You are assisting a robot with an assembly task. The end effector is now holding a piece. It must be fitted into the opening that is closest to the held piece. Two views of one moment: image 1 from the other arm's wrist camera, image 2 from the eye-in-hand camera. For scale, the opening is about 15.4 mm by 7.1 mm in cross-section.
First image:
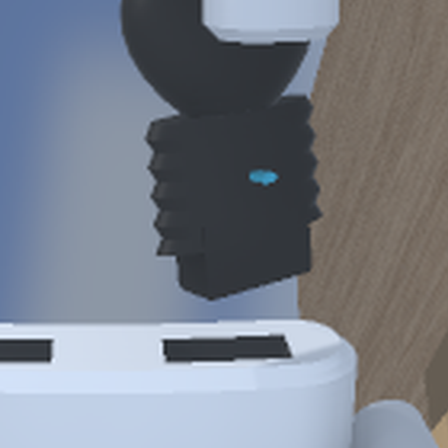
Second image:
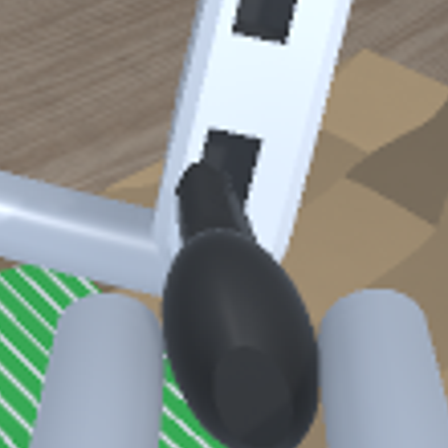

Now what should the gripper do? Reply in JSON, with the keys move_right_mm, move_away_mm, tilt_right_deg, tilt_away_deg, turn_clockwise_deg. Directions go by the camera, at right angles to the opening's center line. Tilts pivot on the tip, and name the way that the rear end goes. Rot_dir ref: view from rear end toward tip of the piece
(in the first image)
{"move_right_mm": -2.2, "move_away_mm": -0.3, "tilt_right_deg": 6, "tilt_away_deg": -5, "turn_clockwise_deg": 27}

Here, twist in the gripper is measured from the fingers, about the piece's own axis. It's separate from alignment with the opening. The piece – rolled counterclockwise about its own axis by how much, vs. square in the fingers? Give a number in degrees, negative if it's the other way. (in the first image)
14
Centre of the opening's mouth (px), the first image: (226, 348)
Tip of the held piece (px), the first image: (246, 281)
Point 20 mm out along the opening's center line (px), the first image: (230, 198)
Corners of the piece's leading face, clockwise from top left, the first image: (182, 290), (278, 263), (309, 271), (211, 301)
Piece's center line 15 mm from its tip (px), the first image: (236, 163)
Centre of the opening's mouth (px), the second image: (222, 184)
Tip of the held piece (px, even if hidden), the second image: (216, 228)
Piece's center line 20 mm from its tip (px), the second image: (230, 293)
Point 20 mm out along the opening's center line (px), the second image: (217, 252)
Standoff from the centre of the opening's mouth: 9.1 mm
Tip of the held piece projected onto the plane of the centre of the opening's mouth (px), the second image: (219, 199)
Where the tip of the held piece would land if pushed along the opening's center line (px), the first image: (244, 348)
